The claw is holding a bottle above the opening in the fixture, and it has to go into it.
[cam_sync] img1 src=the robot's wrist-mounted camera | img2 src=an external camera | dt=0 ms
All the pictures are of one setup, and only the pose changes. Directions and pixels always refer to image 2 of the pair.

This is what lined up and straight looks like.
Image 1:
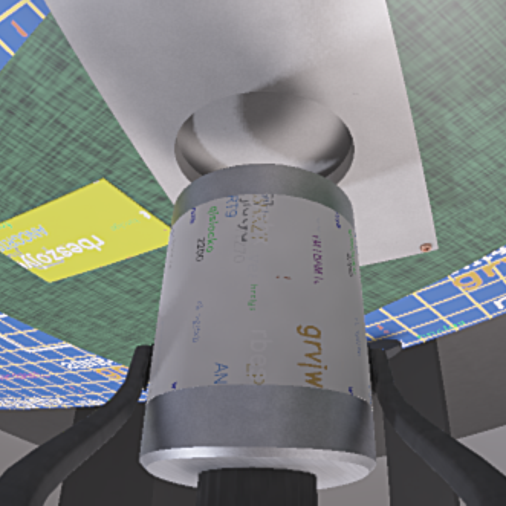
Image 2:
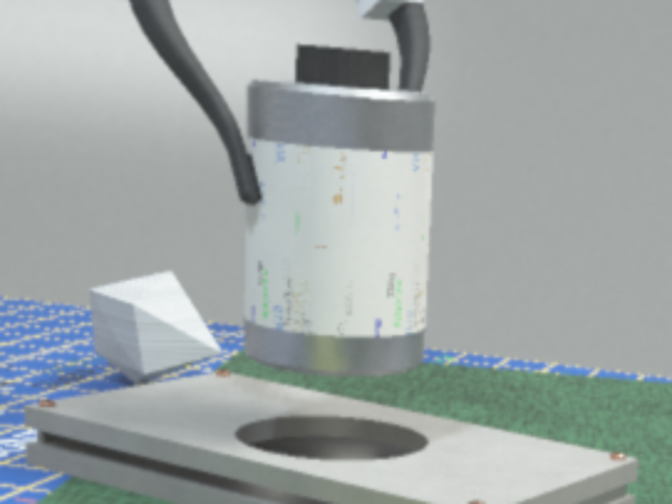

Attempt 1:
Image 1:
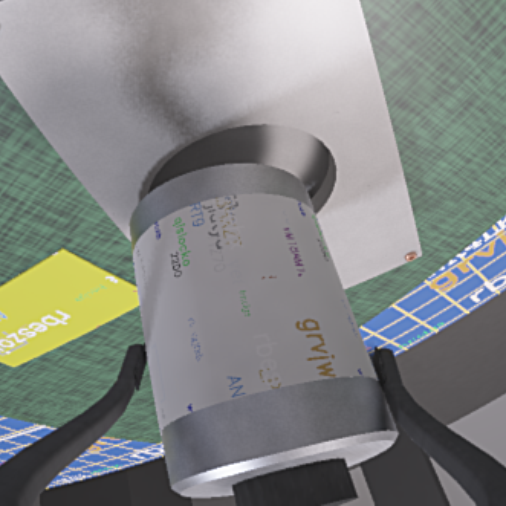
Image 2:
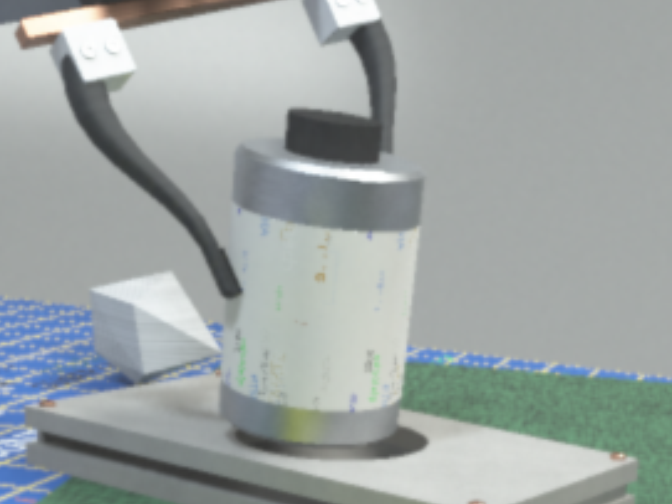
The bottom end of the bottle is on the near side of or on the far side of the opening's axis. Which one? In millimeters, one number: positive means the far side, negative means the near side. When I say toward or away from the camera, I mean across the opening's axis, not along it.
-5.6
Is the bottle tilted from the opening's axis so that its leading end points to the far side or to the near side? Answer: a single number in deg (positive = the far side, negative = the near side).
5

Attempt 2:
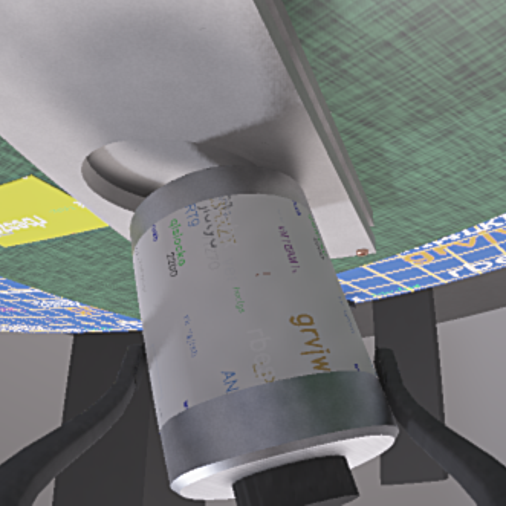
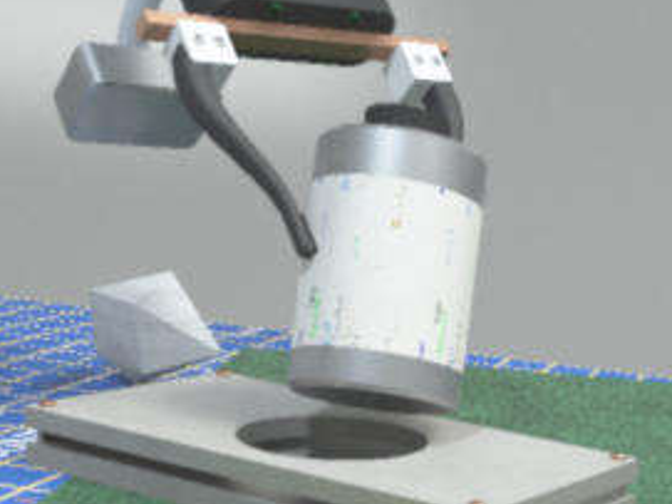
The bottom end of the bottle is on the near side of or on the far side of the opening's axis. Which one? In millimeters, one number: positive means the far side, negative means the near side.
8.3
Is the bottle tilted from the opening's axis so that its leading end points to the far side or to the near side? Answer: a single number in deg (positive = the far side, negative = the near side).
-19

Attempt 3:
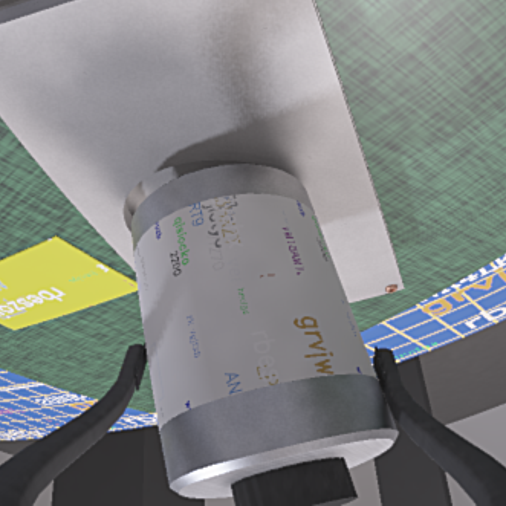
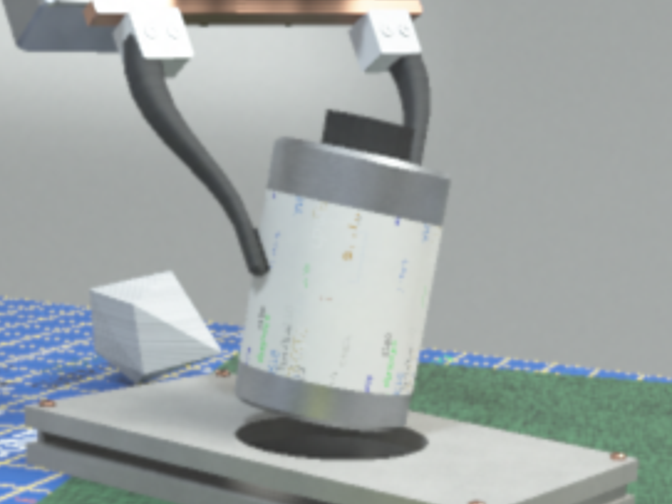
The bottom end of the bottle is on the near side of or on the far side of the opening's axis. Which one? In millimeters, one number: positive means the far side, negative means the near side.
9.5
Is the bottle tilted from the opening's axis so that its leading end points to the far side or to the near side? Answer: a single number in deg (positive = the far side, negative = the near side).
-5

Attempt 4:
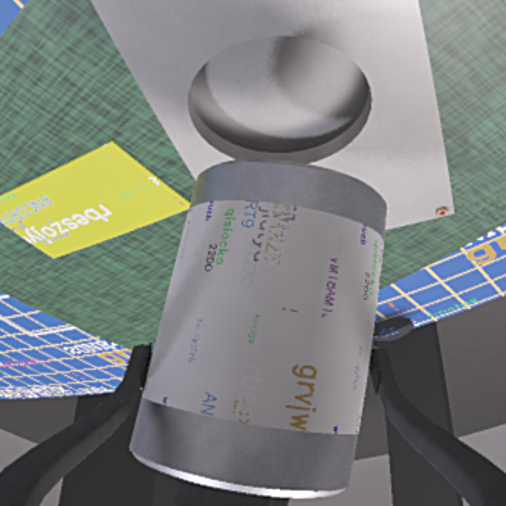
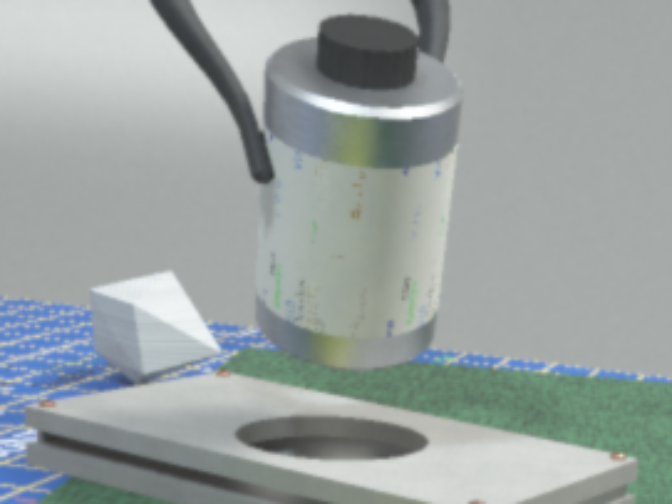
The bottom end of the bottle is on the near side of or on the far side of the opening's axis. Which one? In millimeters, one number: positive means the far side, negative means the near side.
1.2
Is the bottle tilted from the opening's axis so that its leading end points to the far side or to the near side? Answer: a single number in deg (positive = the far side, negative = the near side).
20
